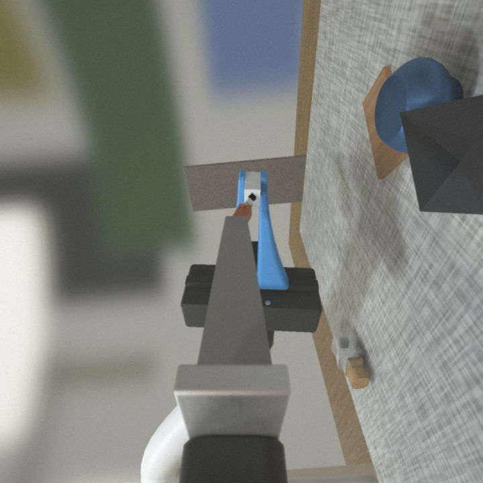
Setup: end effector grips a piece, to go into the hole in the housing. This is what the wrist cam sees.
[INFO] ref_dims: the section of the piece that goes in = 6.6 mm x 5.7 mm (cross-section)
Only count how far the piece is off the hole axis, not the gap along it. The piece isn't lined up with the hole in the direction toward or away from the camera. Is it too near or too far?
Too near
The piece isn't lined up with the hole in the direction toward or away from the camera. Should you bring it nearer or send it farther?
Farther
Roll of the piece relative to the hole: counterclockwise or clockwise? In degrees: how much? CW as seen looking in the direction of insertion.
Can't tell exactly from this view: probably between 26° clockwise and 4° counterclockwise. A closer look or another angle would help.
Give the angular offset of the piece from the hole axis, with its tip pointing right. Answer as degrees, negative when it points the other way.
15
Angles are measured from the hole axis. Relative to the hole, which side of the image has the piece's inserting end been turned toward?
Right
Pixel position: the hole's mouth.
[252, 197]
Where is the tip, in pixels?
[249, 202]
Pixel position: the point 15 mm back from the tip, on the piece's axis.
[242, 215]
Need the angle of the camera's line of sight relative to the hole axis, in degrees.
32°
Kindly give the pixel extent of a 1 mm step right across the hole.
1.4
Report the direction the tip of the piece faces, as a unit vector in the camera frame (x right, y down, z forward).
[0.32, -0.63, 0.71]
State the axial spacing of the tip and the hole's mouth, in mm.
8.7 mm
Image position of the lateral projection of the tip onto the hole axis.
[251, 204]
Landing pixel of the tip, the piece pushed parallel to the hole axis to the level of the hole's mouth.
[250, 195]
